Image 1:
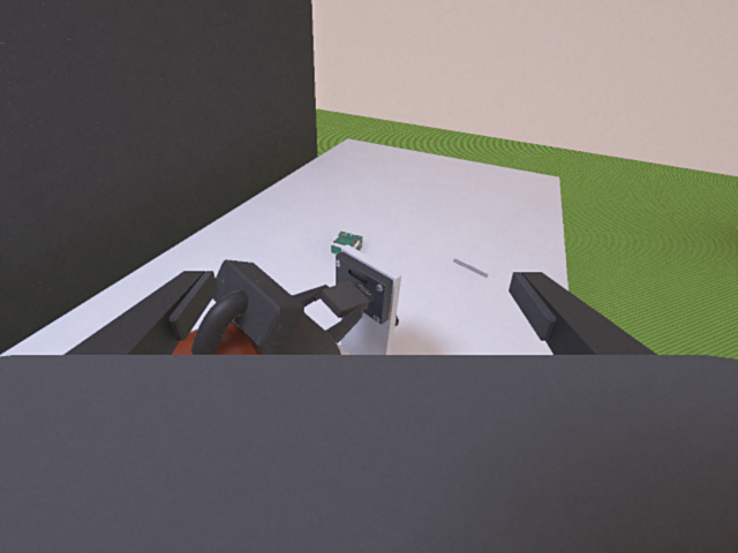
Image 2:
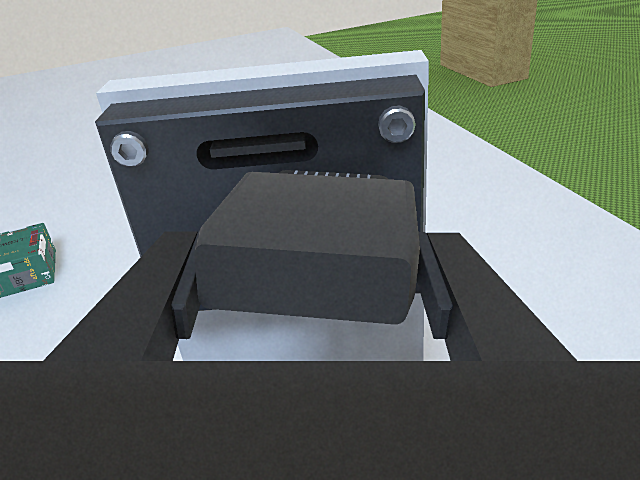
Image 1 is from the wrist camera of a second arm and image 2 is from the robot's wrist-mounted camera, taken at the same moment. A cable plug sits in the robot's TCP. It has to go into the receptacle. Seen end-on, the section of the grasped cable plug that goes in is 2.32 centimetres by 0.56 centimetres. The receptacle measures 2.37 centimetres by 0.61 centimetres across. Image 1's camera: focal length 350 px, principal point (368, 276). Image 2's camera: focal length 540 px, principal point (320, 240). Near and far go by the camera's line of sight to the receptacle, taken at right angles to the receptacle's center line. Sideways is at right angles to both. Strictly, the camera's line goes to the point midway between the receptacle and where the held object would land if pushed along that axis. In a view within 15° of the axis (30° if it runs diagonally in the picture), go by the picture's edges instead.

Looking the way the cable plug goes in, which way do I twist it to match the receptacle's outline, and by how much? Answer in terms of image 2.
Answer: Counterclockwise, 6°
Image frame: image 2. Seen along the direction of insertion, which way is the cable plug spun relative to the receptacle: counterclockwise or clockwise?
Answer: It's spun clockwise.
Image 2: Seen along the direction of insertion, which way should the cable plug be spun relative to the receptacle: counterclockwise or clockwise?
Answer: It should be spun counterclockwise.
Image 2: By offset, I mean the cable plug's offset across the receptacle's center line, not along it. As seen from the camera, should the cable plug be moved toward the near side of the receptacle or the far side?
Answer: near
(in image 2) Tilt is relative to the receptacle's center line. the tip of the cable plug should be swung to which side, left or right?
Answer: left
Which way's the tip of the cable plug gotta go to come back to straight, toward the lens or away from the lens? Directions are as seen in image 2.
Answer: Toward
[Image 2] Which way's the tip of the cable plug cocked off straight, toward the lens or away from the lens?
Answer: Away
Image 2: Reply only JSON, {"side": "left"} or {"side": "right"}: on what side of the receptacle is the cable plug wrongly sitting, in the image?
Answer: {"side": "right"}
